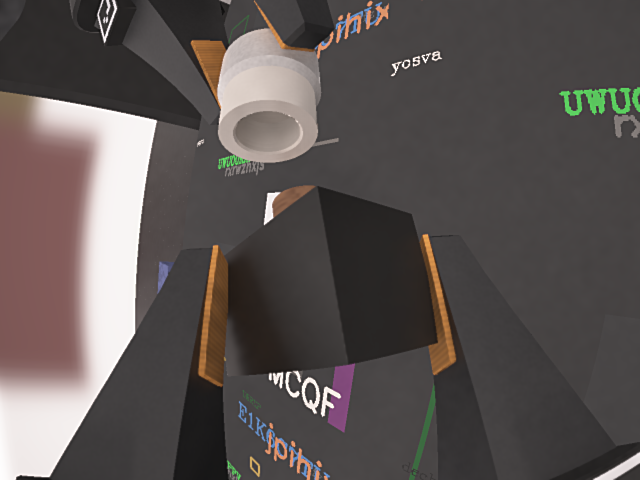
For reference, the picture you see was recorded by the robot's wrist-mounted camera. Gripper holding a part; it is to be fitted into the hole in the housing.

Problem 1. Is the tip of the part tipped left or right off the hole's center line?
left

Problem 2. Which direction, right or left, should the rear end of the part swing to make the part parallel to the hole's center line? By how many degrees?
left, 5 degrees

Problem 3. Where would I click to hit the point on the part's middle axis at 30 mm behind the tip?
(324, 341)

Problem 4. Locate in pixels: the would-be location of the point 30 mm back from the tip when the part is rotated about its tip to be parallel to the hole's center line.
(310, 343)

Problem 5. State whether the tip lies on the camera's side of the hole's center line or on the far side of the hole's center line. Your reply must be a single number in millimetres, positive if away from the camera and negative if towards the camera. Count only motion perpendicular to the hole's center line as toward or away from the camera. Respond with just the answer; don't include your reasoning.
8.7

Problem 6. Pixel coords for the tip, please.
(301, 200)

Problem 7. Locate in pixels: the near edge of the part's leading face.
(302, 185)

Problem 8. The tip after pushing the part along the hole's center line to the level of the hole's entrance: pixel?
(299, 157)

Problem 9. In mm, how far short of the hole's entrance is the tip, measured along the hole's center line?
11.2 mm

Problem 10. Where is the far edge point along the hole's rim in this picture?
(269, 153)

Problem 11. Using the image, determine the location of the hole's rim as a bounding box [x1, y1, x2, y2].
[235, 112, 300, 153]

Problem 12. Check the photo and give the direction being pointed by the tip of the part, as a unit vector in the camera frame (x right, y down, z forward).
[-0.16, -0.92, 0.36]

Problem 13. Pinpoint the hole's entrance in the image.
(267, 134)
